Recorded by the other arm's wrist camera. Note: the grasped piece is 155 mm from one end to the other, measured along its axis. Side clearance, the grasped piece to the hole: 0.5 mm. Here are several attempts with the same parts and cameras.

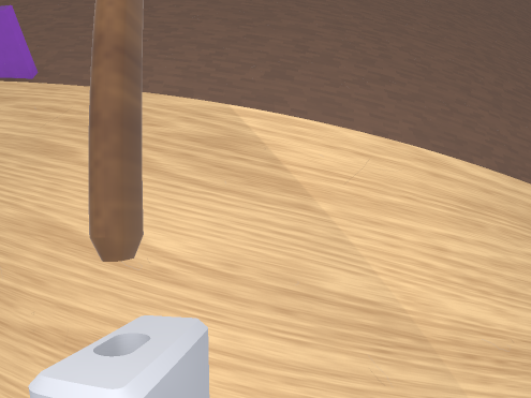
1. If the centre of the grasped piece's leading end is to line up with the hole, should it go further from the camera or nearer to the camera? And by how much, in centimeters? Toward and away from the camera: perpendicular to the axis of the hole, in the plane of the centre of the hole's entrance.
0.00 cm

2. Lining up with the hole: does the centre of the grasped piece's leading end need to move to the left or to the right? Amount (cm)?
0.00 cm

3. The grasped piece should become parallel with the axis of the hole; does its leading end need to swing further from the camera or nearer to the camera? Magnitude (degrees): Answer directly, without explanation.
0.0 degrees

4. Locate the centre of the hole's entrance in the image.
[123, 343]

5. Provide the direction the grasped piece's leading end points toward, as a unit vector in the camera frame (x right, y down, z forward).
[0.02, 1.00, 0.02]

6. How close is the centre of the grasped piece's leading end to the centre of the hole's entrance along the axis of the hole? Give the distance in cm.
1.50 cm

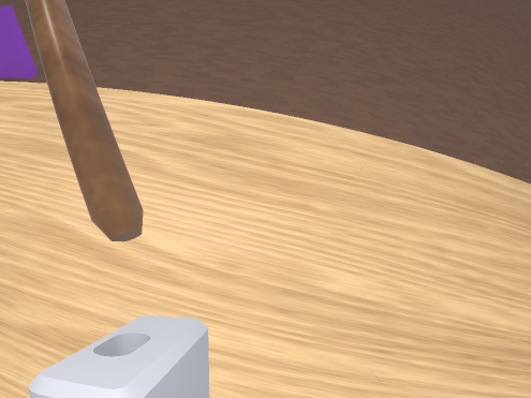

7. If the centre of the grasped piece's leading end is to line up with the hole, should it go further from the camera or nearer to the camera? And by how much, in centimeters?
Further, 0.10 cm

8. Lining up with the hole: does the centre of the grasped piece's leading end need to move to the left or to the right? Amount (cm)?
Left, 0.16 cm

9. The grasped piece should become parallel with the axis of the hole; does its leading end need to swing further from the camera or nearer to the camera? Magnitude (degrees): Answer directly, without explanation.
Further, 14.8 degrees

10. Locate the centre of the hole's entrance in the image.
[123, 343]

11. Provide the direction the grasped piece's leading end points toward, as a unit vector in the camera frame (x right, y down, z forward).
[0.39, 0.91, -0.16]

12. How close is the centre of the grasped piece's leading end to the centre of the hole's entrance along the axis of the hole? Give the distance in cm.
1.88 cm

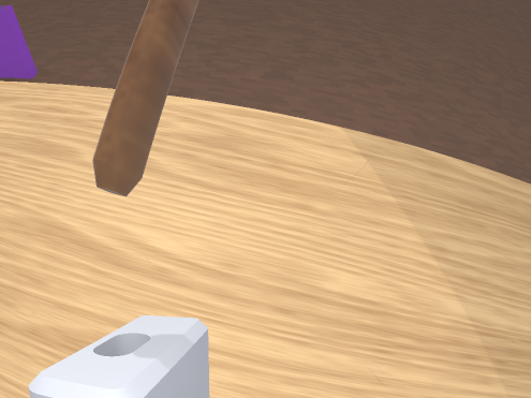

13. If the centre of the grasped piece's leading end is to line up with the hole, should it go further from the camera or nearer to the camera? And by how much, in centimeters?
Nearer, 0.14 cm

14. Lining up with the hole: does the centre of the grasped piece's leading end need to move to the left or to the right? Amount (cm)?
Right, 0.08 cm

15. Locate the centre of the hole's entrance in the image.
[123, 343]

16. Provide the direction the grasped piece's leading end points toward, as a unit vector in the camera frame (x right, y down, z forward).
[-0.26, 0.96, -0.03]

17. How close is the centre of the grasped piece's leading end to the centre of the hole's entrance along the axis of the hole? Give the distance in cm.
2.66 cm

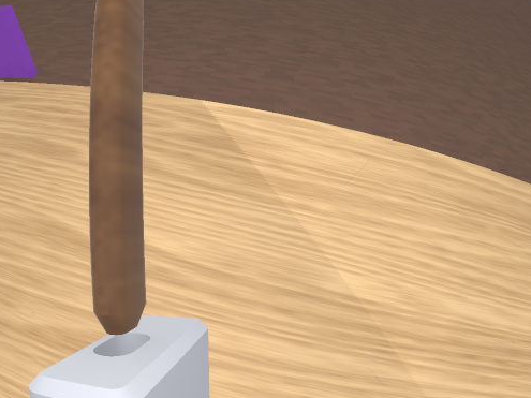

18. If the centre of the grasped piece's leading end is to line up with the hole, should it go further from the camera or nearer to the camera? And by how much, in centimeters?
Nearer, 0.02 cm

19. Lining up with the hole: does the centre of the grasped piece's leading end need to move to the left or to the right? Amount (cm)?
Left, 0.01 cm

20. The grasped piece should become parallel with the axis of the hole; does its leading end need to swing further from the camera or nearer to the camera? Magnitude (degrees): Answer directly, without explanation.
0.0 degrees

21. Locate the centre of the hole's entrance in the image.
[123, 343]

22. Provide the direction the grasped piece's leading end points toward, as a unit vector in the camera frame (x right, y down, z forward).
[0.02, 1.00, 0.01]

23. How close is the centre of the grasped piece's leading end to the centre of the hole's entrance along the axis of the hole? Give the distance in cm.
0.27 cm

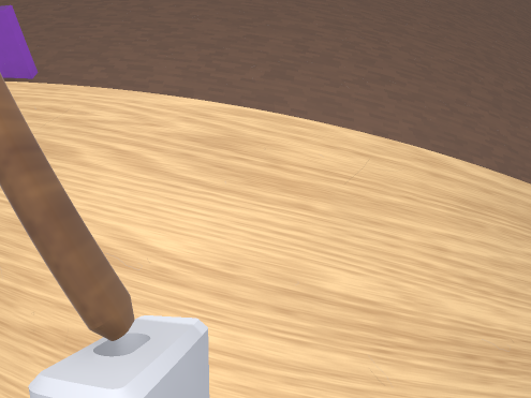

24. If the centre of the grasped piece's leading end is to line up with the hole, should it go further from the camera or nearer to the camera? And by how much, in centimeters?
Nearer, 0.04 cm

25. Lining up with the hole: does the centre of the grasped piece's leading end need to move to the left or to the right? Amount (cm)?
Left, 0.02 cm

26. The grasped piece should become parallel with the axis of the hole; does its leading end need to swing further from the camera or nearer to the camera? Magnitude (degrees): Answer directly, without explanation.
Nearer, 0.2 degrees

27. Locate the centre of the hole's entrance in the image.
[123, 343]

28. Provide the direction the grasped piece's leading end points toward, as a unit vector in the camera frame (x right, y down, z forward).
[0.51, 0.85, 0.12]

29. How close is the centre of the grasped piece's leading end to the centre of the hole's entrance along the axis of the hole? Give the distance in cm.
0.25 cm

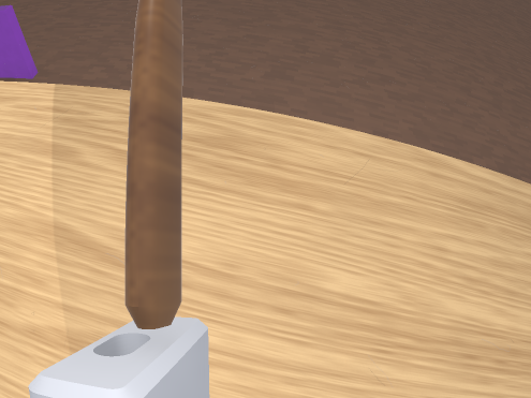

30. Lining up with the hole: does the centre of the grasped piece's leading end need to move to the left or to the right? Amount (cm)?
Left, 0.57 cm

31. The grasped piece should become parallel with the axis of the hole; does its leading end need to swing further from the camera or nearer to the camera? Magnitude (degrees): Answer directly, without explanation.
Further, 6.0 degrees

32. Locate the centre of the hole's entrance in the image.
[123, 343]

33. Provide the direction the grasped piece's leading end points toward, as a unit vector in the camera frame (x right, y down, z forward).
[0.00, 1.00, -0.09]

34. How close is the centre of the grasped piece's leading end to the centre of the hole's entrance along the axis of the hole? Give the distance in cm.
0.32 cm

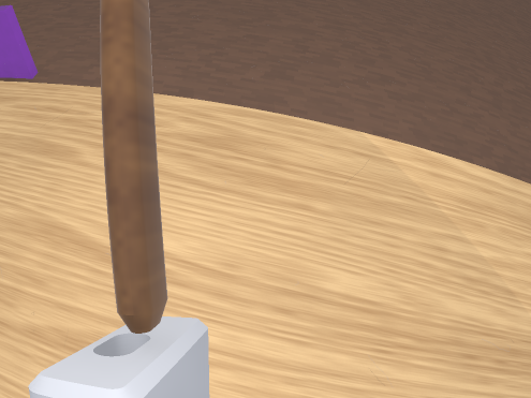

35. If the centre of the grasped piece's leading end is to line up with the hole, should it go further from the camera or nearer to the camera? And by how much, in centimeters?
Nearer, 0.01 cm

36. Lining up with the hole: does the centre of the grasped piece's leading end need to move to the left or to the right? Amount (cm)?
Left, 0.42 cm

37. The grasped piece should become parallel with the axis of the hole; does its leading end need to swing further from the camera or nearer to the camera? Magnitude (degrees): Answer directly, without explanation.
Nearer, 3.0 degrees

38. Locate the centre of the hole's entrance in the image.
[123, 343]

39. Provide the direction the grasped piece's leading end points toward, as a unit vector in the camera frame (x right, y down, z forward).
[0.07, 0.99, 0.08]

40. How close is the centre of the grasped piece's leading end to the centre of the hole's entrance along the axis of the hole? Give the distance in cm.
0.30 cm

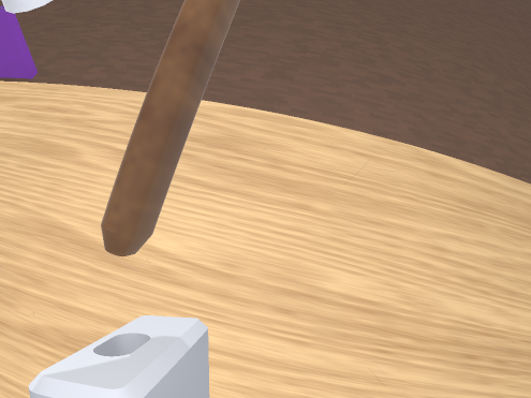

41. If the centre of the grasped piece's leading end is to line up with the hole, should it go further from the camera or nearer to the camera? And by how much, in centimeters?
Nearer, 0.02 cm

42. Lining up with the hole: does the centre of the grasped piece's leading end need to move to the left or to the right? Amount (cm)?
Left, 0.04 cm

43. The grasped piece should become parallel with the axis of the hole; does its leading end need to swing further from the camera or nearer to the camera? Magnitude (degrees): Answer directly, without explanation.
Nearer, 12.0 degrees

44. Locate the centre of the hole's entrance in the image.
[123, 343]

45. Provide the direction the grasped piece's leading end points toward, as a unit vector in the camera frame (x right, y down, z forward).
[-0.34, 0.93, 0.14]

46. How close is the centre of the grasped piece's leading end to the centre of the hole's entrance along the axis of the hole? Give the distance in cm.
1.64 cm
